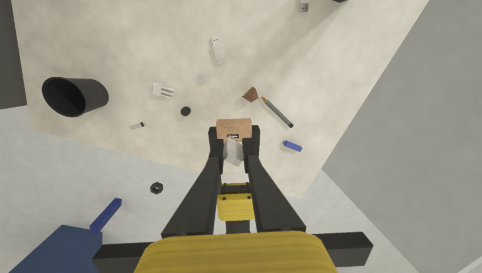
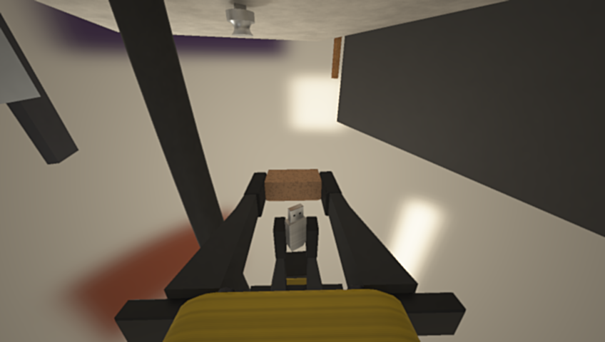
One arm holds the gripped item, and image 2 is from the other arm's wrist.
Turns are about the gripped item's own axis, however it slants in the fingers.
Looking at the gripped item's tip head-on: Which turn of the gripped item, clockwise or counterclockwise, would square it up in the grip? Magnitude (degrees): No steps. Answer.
31.4 degrees clockwise
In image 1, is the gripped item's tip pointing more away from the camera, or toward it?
Away
